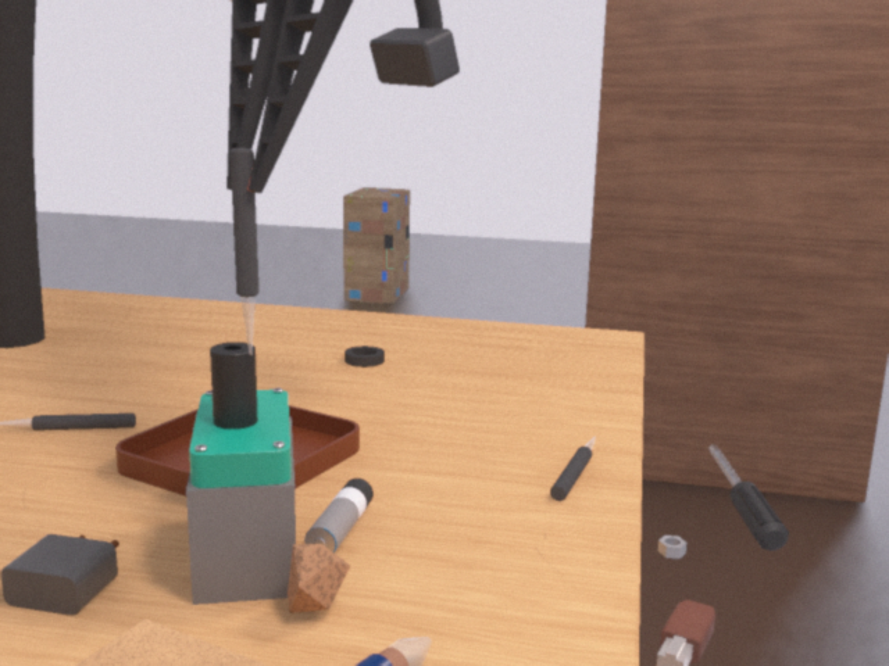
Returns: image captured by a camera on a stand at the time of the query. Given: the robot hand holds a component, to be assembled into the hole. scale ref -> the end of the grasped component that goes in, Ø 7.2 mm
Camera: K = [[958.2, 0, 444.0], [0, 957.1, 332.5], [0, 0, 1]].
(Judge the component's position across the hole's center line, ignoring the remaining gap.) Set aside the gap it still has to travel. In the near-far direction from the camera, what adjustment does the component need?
Move it farther from the camera.
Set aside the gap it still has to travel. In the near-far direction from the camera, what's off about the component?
It's too near the camera.
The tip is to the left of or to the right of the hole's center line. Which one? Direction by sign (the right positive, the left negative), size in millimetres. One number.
8.4
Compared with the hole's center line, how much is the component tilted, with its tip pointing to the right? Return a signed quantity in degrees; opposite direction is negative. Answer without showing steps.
0
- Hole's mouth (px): [232, 347]
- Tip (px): [250, 354]
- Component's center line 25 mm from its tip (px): [248, 304]
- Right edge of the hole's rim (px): [241, 347]
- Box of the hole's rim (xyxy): [223, 345, 241, 350]
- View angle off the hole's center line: 73°
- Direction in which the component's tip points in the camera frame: [-0.02, 0.96, 0.28]
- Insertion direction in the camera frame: [-0.02, 0.96, 0.27]
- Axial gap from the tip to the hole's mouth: 0.2 mm
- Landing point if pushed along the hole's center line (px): [250, 354]
